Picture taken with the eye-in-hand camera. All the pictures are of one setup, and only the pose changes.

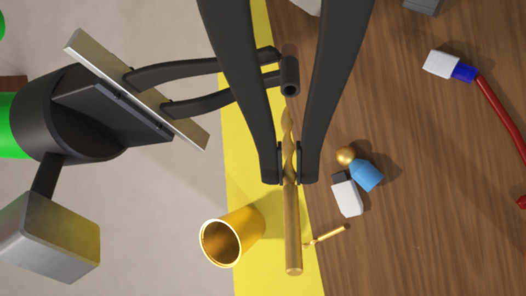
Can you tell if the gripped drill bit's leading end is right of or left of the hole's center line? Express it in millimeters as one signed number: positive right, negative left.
-1.9
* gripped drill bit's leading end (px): (286, 111)
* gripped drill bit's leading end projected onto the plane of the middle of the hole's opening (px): (286, 95)

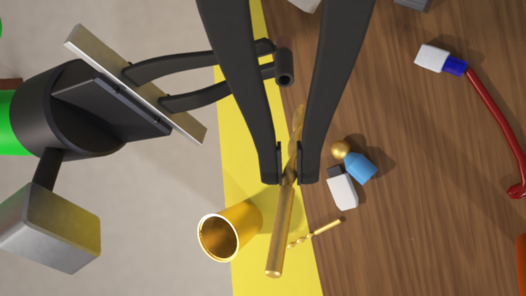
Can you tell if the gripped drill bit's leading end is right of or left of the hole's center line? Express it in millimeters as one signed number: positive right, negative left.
+6.5
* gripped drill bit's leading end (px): (301, 108)
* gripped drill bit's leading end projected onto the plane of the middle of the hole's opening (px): (299, 78)

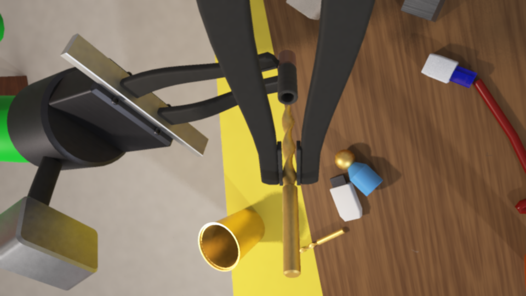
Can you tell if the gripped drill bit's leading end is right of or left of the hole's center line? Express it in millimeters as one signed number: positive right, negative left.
0.0
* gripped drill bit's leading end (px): (288, 109)
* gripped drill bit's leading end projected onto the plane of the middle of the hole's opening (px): (287, 98)

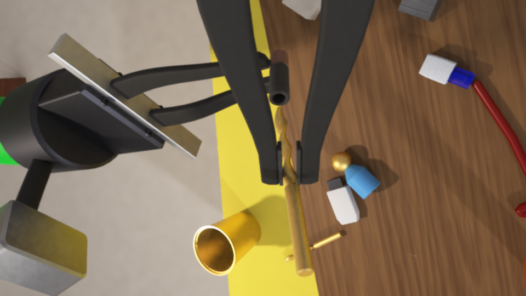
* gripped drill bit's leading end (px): (279, 110)
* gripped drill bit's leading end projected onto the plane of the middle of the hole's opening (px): (279, 105)

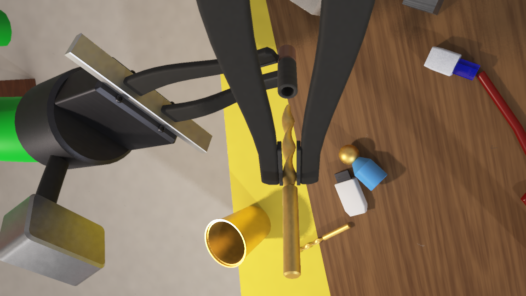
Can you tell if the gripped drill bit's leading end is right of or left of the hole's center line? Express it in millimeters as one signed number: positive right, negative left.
0.0
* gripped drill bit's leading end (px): (288, 108)
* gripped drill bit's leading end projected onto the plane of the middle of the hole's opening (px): (287, 92)

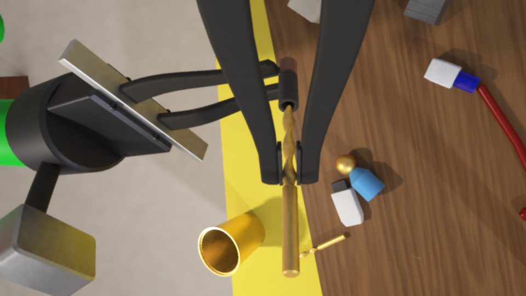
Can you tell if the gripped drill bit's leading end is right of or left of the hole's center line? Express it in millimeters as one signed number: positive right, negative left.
+0.1
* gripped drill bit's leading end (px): (288, 109)
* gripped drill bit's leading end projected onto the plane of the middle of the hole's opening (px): (288, 106)

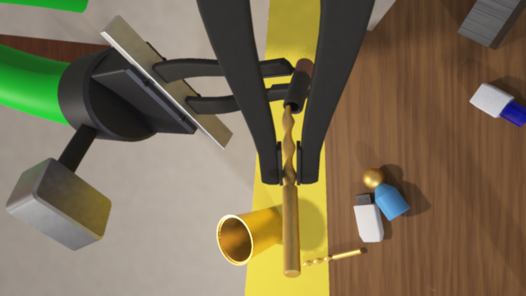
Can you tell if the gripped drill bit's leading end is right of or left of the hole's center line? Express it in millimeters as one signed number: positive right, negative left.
-1.6
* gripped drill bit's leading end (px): (288, 109)
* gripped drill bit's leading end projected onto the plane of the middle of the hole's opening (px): (289, 106)

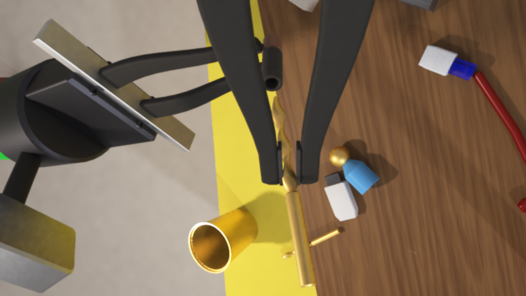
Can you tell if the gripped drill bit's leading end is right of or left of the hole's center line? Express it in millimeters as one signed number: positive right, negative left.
+1.7
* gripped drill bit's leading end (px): (275, 99)
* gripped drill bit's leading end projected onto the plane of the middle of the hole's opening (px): (276, 91)
